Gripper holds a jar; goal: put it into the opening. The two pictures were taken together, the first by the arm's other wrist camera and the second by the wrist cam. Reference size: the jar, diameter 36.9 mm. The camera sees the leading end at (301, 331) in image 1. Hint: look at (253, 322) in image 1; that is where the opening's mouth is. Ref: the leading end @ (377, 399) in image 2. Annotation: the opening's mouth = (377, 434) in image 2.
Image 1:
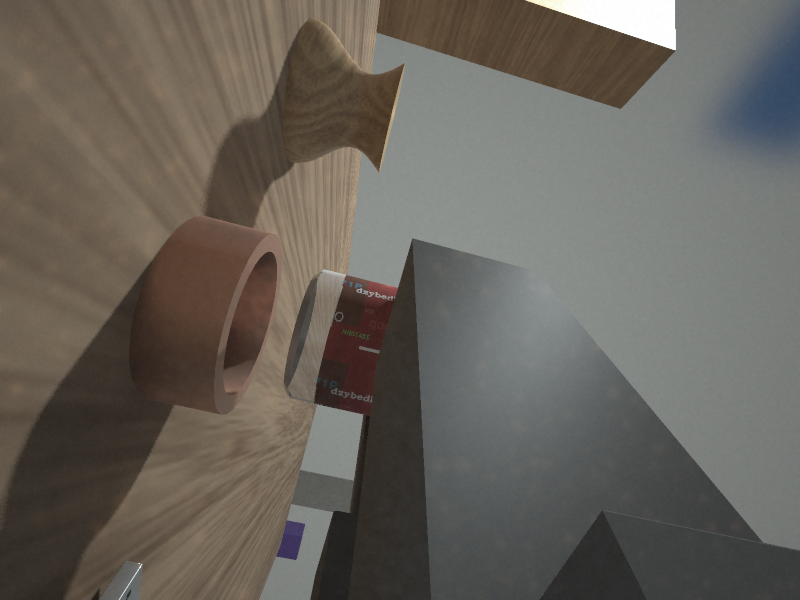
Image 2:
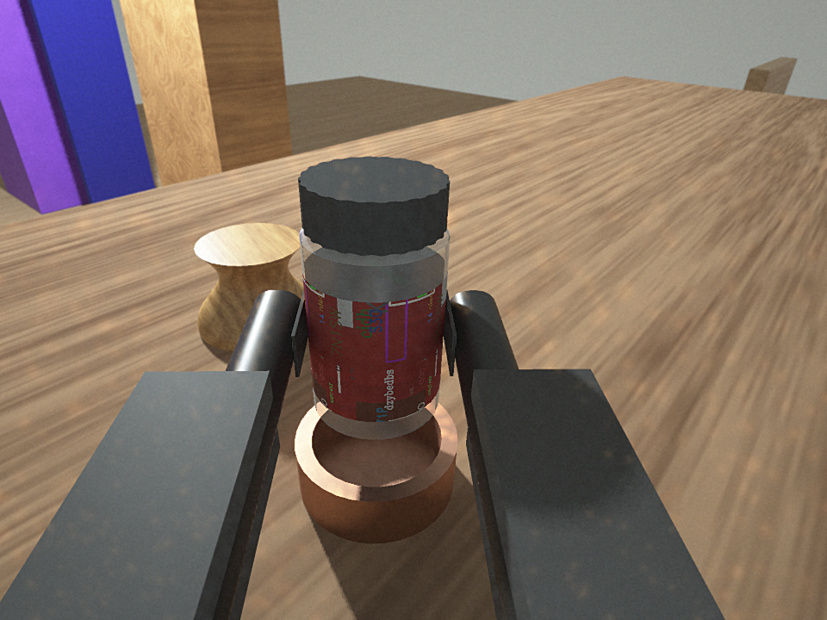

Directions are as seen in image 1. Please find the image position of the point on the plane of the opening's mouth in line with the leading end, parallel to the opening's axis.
(255, 320)
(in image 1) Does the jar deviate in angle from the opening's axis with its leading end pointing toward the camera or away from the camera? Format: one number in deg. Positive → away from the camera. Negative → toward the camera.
0
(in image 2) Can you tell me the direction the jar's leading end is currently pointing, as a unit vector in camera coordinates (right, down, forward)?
[-0.03, 0.85, 0.52]
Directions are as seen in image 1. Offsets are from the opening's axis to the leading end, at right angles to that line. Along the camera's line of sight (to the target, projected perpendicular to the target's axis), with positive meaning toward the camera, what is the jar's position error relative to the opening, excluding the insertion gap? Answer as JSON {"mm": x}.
{"mm": -1}
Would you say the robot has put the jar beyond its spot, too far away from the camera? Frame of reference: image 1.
Yes
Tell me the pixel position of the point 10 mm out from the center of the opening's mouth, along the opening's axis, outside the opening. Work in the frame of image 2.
(376, 410)
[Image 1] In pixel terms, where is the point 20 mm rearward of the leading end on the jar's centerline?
(370, 347)
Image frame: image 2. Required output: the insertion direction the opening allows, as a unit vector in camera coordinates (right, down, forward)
[-0.03, 0.85, 0.52]
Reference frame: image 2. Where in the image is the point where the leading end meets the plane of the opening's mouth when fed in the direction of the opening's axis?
(377, 431)
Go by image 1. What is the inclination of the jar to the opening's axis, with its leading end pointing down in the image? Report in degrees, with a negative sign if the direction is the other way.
0
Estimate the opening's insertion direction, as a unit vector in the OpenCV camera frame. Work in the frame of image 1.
[-0.97, -0.24, -0.10]
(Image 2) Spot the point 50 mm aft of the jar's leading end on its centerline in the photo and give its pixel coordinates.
(375, 246)
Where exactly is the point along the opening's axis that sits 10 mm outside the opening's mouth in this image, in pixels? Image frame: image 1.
(289, 330)
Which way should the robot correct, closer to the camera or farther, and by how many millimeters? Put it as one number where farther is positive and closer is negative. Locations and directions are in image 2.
-1 mm
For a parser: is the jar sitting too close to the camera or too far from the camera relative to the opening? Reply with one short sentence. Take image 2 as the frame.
It is too far from the camera.
